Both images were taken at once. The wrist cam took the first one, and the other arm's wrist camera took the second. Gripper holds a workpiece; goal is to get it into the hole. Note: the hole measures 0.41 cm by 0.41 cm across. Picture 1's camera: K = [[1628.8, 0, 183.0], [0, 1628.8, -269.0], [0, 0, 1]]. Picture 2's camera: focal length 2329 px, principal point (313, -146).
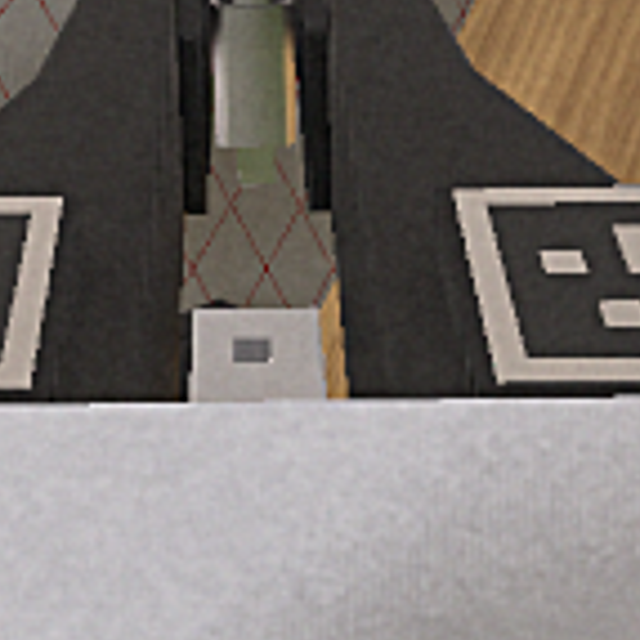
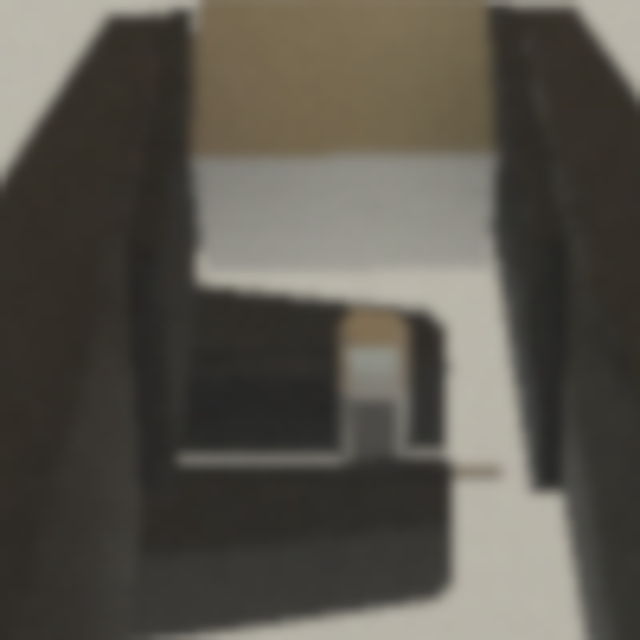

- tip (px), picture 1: (256, 174)
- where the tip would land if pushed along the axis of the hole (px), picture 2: (371, 186)
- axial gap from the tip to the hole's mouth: 22.1 mm
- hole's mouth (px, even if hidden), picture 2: (382, 197)
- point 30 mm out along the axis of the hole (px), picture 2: (383, 382)
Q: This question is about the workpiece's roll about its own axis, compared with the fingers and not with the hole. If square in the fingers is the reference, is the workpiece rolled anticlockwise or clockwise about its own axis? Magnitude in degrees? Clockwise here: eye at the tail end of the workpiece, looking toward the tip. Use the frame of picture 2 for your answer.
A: Hard to tell from this view: somewhere between 10 degrees clockwise and 20 degrees anticlockwise. A closer look or another angle would help.
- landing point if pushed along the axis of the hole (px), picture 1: (261, 354)
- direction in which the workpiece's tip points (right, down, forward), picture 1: [0.04, 0.96, 0.29]
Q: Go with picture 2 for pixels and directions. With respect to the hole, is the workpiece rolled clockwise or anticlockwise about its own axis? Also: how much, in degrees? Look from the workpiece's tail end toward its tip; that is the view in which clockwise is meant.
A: Hard to tell from this view: probably between 22 degrees clockwise and 8 degrees anticlockwise. I'd look again from closer, or from another side.
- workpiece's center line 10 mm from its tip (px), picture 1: (254, 88)
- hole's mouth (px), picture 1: (252, 350)
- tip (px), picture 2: (373, 328)
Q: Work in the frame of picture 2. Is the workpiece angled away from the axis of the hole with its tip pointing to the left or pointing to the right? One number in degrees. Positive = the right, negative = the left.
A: 0
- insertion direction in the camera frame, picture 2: [-0.03, -0.65, -0.76]
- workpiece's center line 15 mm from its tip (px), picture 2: (374, 411)
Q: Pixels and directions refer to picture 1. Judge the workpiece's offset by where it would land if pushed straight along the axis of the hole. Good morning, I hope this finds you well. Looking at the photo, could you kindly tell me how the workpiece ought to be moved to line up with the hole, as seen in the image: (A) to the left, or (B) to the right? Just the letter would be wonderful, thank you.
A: A
